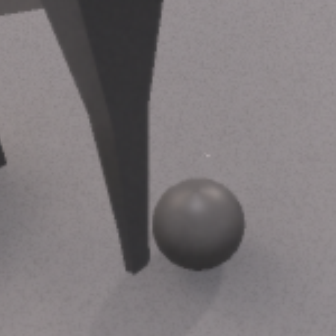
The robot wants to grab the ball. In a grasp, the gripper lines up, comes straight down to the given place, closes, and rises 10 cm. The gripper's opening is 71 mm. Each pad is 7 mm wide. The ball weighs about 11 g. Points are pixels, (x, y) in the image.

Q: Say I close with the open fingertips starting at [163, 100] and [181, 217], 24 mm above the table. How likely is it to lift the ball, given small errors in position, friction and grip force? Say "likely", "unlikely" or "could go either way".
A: unlikely
